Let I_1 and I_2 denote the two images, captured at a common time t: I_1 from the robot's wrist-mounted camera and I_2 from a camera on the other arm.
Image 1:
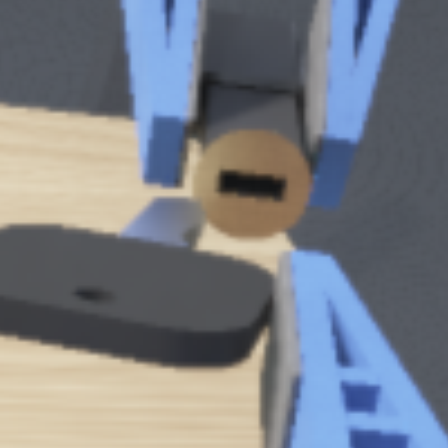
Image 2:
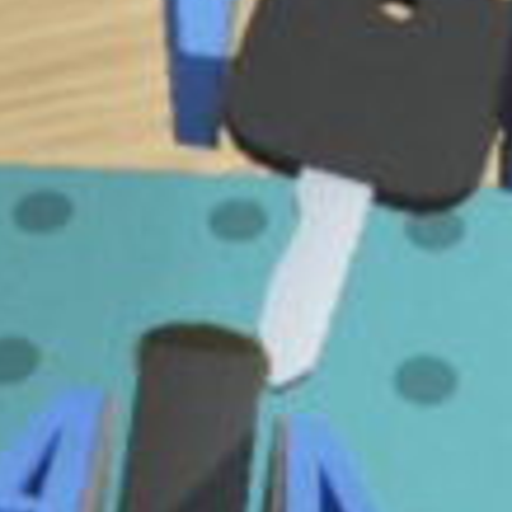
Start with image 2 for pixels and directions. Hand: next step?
Tilt the gripped object's tail end 11 degrees to the left and 8 degrees away from the viewer, pivoting on its tip. Shift the gripped object 6.2 mm to the left and 3.6 mm toward the viewer. Then push it straight in.
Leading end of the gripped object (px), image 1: (191, 209)
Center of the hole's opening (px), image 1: (251, 185)
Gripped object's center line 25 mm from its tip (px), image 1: (144, 259)
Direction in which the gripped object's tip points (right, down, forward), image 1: [0.14, -0.23, 0.96]
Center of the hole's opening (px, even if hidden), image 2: (202, 362)
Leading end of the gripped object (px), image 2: (266, 387)
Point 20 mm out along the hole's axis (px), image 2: (224, 195)
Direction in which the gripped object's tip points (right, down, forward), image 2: [-0.28, 0.86, -0.42]
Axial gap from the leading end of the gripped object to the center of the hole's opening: 0.5 mm
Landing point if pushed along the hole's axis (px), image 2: (265, 392)
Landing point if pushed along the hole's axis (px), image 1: (191, 207)
